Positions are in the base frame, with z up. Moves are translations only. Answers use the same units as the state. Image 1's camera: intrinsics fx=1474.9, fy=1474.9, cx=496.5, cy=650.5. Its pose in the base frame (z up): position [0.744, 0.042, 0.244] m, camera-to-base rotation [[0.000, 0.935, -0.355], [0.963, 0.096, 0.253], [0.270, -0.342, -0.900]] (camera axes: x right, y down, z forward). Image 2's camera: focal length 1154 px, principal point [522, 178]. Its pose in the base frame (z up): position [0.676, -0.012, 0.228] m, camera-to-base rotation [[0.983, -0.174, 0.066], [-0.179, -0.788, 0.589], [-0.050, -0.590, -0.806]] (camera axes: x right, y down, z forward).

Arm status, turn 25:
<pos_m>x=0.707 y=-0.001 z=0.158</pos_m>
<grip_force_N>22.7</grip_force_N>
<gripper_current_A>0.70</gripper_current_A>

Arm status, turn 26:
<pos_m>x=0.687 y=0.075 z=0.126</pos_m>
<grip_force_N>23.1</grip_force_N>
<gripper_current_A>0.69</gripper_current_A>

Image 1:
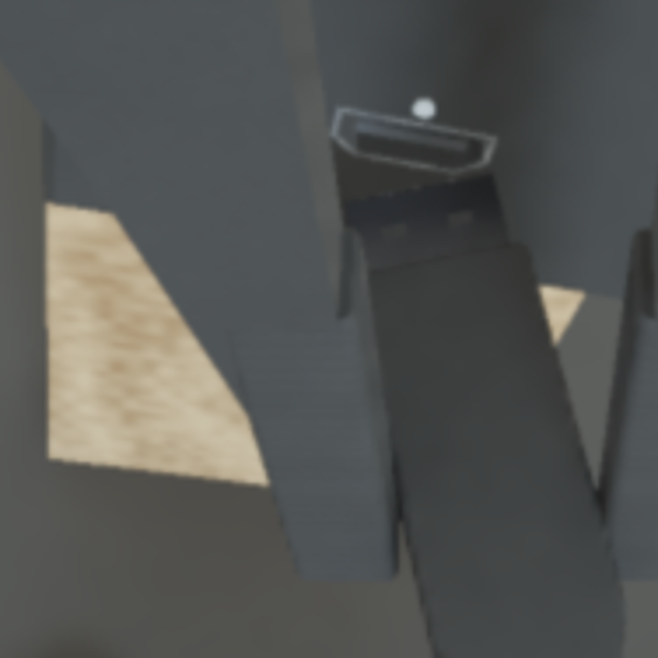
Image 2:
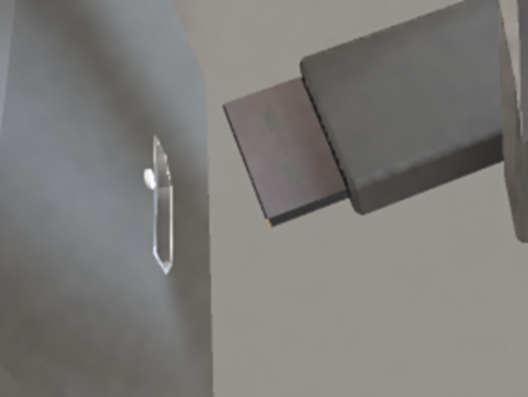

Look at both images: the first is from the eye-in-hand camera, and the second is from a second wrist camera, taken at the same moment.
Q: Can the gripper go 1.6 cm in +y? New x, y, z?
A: x=0.687 y=0.091 z=0.126
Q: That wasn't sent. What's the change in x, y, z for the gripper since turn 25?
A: x=-0.020 y=0.076 z=-0.032
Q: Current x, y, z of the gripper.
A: x=0.687 y=0.075 z=0.126
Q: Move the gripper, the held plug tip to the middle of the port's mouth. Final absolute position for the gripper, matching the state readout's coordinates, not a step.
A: x=0.677 y=0.075 z=0.122
